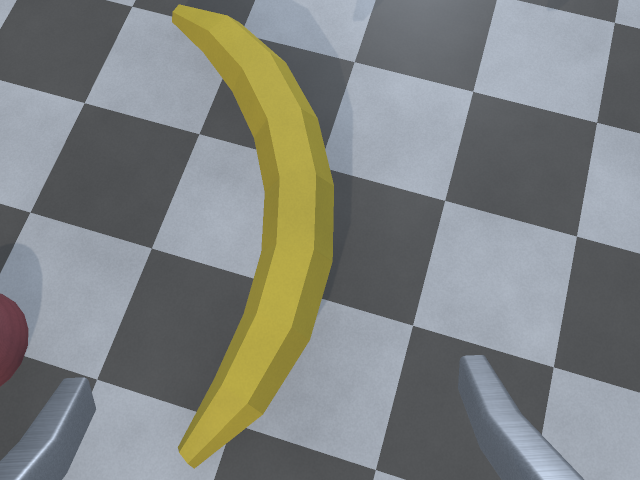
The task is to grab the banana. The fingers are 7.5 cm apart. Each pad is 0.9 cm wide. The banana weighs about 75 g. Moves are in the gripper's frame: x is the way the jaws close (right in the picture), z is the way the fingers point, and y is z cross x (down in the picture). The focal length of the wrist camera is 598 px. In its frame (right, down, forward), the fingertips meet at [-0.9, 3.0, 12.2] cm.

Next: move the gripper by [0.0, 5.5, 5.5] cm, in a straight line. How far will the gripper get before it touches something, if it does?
All the way

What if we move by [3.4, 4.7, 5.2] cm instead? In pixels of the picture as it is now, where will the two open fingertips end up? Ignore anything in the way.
[284, 395] and [519, 381]

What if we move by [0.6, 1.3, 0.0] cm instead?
[133, 439] and [483, 419]

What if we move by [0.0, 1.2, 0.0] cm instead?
[104, 438] and [455, 418]

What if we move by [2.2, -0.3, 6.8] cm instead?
[231, 232] and [477, 218]
